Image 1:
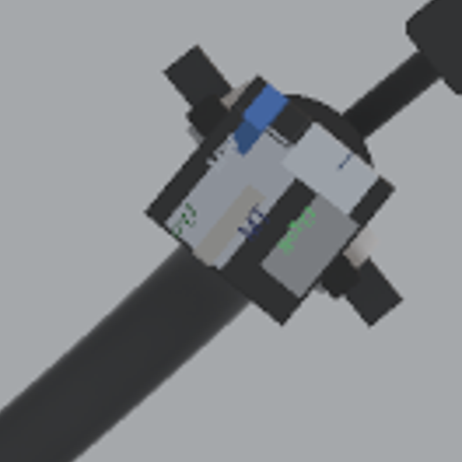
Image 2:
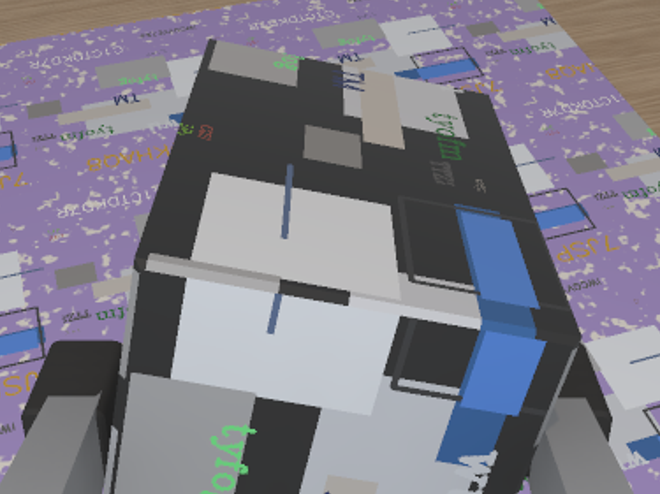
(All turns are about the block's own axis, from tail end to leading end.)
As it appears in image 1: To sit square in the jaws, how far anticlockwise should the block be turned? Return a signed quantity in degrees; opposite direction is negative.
-12
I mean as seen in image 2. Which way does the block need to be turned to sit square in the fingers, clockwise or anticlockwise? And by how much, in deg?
12 degrees anticlockwise
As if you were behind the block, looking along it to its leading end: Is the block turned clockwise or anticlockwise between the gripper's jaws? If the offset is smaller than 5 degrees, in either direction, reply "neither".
Clockwise
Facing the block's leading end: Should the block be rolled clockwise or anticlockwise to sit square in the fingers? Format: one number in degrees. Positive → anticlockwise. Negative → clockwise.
-12
